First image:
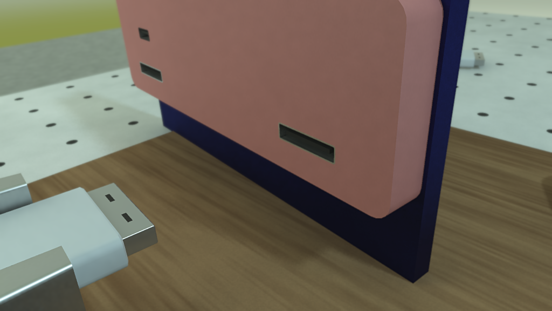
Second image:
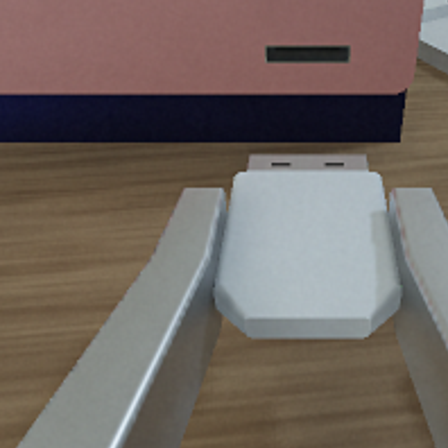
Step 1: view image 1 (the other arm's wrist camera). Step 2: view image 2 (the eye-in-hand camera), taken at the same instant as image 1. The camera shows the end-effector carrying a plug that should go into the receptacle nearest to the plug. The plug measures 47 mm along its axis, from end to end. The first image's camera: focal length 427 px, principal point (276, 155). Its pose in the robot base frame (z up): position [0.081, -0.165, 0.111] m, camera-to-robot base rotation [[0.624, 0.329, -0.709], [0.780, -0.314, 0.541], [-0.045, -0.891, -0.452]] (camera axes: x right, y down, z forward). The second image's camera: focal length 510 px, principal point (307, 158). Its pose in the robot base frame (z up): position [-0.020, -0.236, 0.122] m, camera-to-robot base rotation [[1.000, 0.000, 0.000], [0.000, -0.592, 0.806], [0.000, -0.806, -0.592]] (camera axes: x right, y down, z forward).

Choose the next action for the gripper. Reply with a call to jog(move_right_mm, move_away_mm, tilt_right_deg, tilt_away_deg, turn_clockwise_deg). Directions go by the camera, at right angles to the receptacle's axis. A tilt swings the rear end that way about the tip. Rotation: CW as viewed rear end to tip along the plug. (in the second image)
jog(0.0, 0.1, 0, 0, 0)

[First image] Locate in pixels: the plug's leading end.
(134, 210)

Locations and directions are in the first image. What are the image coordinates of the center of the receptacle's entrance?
(305, 142)

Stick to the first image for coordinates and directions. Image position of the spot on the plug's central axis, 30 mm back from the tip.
(11, 259)

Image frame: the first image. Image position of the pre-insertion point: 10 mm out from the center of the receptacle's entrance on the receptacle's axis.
(283, 151)

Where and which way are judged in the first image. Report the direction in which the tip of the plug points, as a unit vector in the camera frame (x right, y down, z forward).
[0.78, -0.31, 0.54]

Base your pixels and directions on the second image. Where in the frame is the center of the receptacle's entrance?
(307, 54)

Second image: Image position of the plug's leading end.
(307, 163)

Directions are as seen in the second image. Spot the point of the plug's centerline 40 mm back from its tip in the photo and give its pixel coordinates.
(307, 296)

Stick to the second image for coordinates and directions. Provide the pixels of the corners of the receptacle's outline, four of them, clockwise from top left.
(265, 46), (349, 46), (348, 62), (266, 62)

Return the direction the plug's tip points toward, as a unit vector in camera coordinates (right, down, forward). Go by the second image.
[0.00, -0.59, 0.81]

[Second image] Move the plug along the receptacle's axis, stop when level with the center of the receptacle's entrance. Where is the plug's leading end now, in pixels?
(307, 54)

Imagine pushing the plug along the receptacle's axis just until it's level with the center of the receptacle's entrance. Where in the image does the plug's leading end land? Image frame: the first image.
(305, 142)
